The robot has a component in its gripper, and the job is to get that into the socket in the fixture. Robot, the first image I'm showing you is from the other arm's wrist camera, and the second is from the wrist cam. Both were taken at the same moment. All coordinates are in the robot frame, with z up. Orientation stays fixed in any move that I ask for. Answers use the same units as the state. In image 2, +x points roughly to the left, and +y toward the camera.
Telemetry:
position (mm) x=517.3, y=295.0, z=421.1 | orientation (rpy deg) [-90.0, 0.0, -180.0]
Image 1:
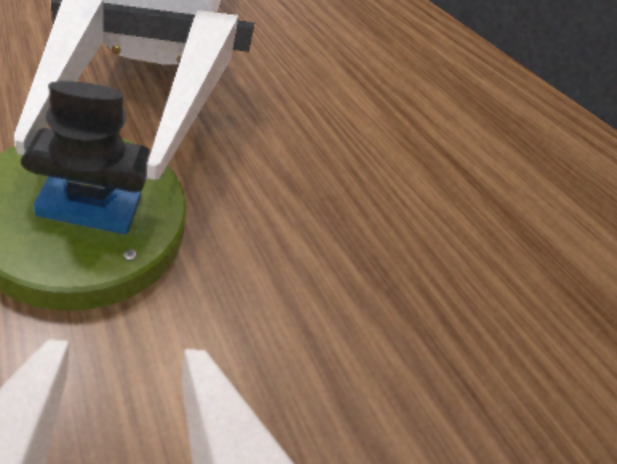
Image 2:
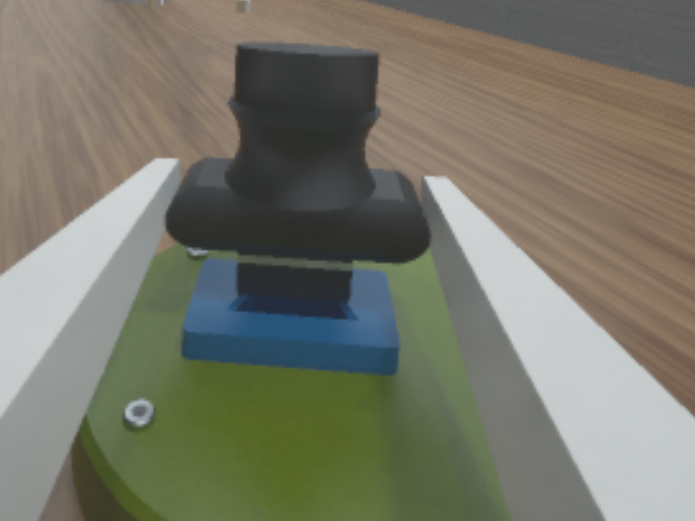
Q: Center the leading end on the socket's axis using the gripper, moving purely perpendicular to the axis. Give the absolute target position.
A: x=517.3, y=295.0, z=421.1
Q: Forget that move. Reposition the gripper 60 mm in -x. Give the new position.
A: x=457.3, y=295.0, z=421.1
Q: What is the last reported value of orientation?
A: [-90.0, 0.0, -180.0]
